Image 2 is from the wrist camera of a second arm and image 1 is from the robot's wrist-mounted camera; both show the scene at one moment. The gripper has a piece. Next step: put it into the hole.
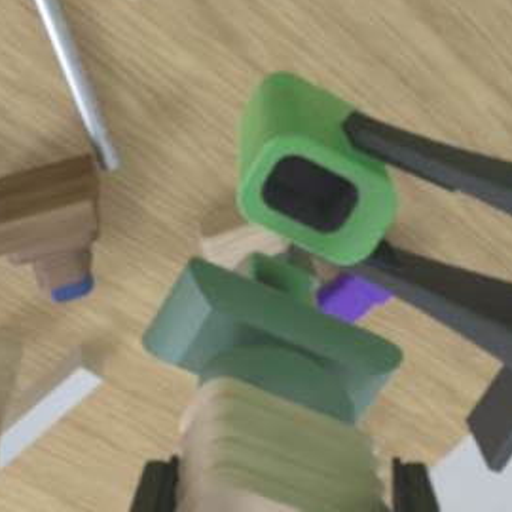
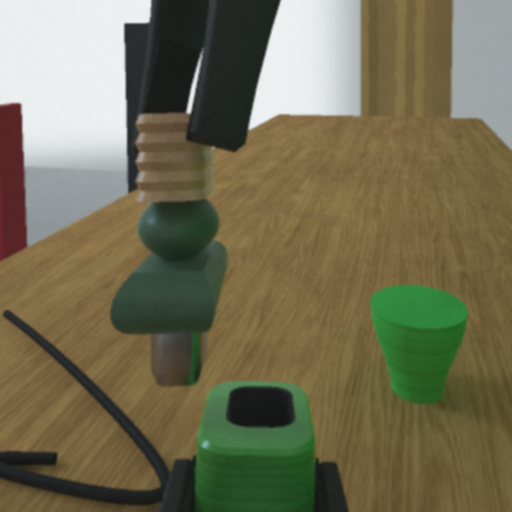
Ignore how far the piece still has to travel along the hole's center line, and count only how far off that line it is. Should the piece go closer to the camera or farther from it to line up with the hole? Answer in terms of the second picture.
Closer

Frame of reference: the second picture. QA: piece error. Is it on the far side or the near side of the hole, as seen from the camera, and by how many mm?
Far side, 1.6 mm

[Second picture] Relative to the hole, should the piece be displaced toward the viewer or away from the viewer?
Toward the viewer

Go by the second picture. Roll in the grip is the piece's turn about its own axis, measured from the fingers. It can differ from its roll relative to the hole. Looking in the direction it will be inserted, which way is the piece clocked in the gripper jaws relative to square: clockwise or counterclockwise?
Clockwise

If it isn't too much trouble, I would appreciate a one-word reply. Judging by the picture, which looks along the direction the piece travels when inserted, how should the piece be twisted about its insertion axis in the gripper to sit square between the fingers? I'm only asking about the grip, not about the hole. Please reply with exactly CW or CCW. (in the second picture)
CCW

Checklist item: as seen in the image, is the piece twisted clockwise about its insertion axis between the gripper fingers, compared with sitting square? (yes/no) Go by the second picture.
Yes

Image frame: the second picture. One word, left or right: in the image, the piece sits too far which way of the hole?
left

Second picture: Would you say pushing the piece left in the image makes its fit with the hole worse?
Yes

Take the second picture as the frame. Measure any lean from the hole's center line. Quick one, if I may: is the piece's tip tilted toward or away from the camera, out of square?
Away

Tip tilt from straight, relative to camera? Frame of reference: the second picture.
2° away from the camera.

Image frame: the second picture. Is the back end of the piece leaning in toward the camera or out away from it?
toward

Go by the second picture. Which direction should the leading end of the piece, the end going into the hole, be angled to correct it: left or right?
left
